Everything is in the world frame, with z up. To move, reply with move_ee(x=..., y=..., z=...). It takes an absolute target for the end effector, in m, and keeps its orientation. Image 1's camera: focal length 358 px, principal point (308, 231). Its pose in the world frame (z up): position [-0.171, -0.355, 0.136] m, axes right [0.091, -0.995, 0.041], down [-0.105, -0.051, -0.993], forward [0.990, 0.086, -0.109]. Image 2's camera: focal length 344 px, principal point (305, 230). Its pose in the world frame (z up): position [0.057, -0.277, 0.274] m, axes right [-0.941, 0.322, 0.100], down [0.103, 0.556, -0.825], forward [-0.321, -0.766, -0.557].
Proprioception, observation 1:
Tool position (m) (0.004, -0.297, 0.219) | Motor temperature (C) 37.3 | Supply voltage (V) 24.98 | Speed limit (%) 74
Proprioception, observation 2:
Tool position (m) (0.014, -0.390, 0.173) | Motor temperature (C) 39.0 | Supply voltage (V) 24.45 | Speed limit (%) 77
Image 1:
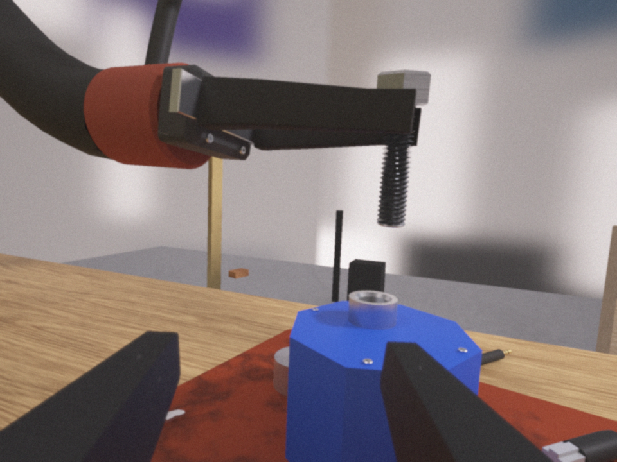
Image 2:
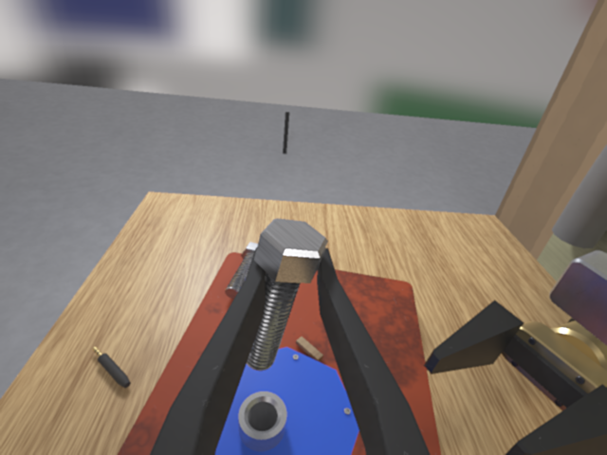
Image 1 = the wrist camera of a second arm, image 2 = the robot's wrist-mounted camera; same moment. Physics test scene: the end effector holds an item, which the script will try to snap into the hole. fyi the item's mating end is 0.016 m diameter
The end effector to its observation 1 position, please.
move_ee(x=0.004, y=-0.297, z=0.219)

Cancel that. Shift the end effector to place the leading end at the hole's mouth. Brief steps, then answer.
Now at (0.014, -0.390, 0.173)
Move by (-0.002, 0.007, -0.042)
x: 0.014 - 0.002 = 0.012
y: -0.390 + 0.007 = -0.383
z: 0.173 - 0.042 = 0.131
So: move_ee(x=0.012, y=-0.383, z=0.131)

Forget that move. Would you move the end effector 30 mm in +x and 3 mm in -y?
move_ee(x=0.044, y=-0.393, z=0.173)

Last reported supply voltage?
24.45 V
